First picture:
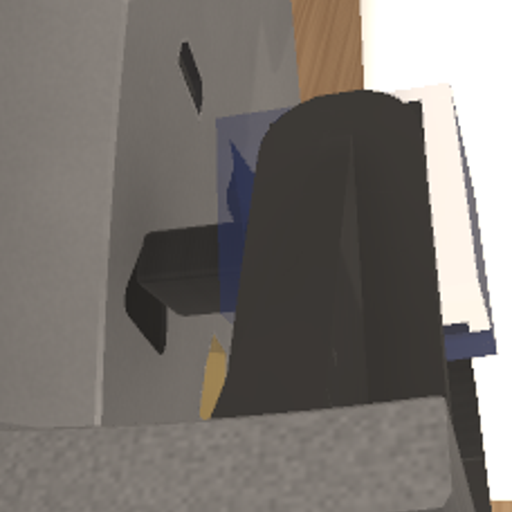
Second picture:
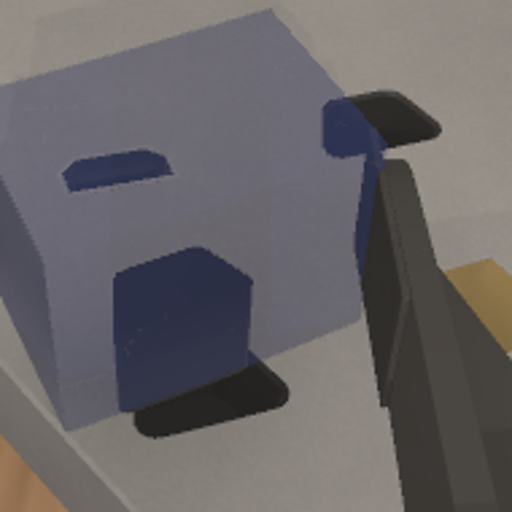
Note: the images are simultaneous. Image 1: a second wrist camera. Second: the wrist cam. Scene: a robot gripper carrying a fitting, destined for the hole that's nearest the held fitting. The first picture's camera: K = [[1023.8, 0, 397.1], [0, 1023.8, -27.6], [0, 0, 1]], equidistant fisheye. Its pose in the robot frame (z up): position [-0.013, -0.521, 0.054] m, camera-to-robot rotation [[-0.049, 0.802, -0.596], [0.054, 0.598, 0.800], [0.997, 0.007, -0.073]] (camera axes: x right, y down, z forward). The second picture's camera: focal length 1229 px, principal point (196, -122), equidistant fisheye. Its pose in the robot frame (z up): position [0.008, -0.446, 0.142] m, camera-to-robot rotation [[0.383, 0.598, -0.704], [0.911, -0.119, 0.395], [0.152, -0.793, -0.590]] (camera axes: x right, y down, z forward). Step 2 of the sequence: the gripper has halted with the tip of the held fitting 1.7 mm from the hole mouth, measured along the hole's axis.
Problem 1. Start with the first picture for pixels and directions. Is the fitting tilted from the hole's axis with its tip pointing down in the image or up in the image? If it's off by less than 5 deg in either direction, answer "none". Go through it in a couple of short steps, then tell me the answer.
Tip at (159, 272)
30 mm back along its center line: (392, 243)
If it were straight, that would be at (395, 284)
The difference has a component of 40.4 px up in the image
At about 8.1 px/mm, that's 40.4 / 8.1 = 5.0 mm
Its tail end leans asin(5.0 / 30) = 10° that way, so its tip points down in the image
Final answer: Down

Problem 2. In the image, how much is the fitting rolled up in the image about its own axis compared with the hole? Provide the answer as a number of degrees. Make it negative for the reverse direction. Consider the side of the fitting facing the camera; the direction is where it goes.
-5

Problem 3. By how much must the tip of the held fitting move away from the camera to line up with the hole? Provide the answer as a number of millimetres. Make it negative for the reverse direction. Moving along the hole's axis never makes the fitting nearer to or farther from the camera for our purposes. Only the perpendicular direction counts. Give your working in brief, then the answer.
The first picture: tip at (159, 272), hole at (150, 296)
The second picture: tip at (172, 369), hole at (203, 385)
Let g be the gap along the axis, d the offset away from the first picture's camera, and s the offset downward in the first picture
s ≈ -3.2 mm
In the first picture it looks 0.9 mm out along the axis: 0.95 g + 0.3 d = 0.9
In the second picture it looks 0.6 mm out along the axis: 0.51 g + 0.72 d - 0.47 s = 0.6
Solving: g = 1.7 mm, d = -2.5 mm
Final answer: 2.5

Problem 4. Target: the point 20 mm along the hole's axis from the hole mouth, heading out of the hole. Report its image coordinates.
(303, 306)

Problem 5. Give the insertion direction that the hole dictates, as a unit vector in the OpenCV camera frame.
[-1.00, -0.01, 0.07]

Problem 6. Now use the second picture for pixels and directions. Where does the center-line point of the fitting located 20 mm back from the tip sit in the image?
(171, 261)

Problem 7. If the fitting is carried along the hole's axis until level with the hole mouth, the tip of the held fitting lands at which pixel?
(170, 376)

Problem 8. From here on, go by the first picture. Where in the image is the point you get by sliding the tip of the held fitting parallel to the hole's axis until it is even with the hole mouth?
(146, 271)
